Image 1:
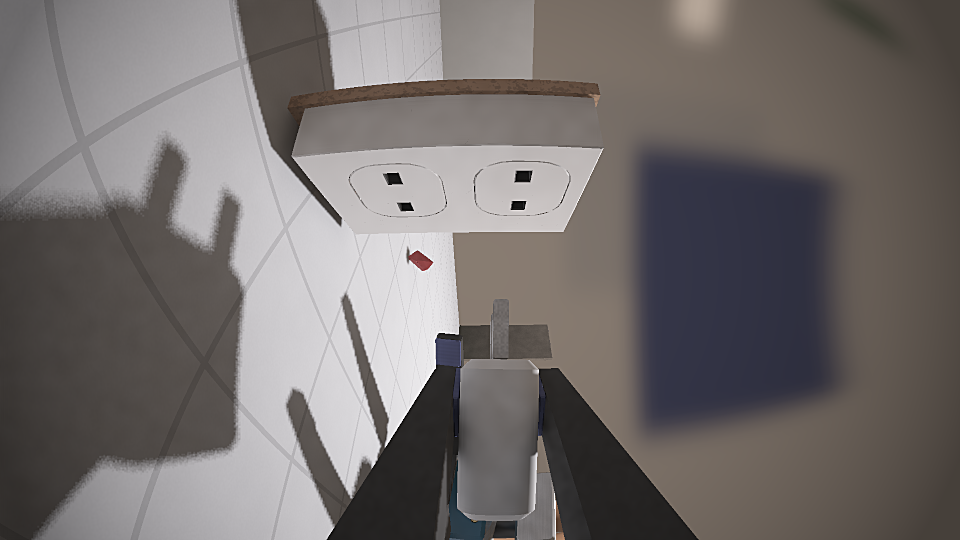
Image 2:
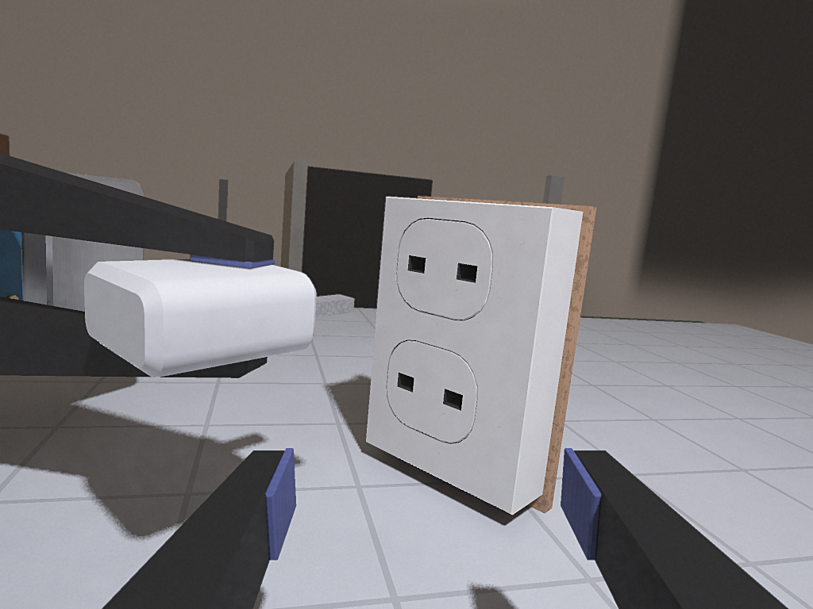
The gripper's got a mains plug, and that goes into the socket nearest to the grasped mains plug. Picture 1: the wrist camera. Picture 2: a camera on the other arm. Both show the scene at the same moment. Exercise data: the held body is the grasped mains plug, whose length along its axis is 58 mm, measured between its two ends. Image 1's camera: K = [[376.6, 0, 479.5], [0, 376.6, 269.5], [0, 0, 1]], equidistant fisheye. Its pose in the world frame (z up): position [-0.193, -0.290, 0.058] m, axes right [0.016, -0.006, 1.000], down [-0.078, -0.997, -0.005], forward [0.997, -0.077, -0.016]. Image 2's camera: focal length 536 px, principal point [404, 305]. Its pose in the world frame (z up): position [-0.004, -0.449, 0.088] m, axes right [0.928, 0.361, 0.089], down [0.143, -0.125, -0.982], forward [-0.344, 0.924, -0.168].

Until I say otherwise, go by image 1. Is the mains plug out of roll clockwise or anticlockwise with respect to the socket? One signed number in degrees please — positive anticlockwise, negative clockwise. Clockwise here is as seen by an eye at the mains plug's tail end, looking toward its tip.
-1
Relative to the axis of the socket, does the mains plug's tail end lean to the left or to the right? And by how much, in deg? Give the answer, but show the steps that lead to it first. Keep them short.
Tip at [498, 308]
50 mm back along its center line: [494, 474]
If it were straight, that would be at [499, 474]
The difference has a component of 4.5 px to the left
At about 3.44 px/mm, that's 4.5 / 3.44 = 1.3 mm
Its tail end leans asin(1.3 / 50) = 1° that way, so its tip points to the right
Answer: 1° left
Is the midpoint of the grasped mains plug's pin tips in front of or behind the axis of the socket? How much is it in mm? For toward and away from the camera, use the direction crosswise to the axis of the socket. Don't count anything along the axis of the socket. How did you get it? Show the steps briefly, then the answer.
Image 1: tip at [498, 308], socket at [520, 192]
Image 2: tip at [322, 296], socket at [440, 268]
Let g be the gap along the axis, d the offset away from image 1's camera, and s the offset to the right in image 1
s ≈ -8.2 mm
In image 1 it looks 34.1 mm out along the axis: 0.88 g + 0.47 d + 0.02 s = 34.1
In image 2 it looks 35.0 mm out along the axis: 0.62 g - 0.78 d - 0.06 s = 35.0
Solving: g = 43.9 mm, d = -9.3 mm
Answer: 9.3 mm in front
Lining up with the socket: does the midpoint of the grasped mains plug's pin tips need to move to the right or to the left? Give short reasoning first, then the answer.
Tip at [498, 308], socket at [520, 192]
Gap along the axis ≈ 43.9 mm
Pushed straight in, it lands at [496, 179]
Its miss has a component of 23.4 px to the left
Scale that way ≈ 2.86 px/mm
Offset = 23.4 / 2.86 = 8.2 mm
Answer: Right
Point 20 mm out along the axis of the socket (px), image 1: [522, 243]
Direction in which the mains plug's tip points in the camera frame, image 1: [0.03, -0.96, 0.28]
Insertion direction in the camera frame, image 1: [0.00, -0.96, 0.28]
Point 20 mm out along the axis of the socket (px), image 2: [401, 269]
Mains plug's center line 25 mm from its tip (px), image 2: [248, 303]
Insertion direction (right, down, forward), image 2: [0.67, -0.07, 0.74]
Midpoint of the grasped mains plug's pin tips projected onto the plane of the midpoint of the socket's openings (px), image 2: [418, 289]
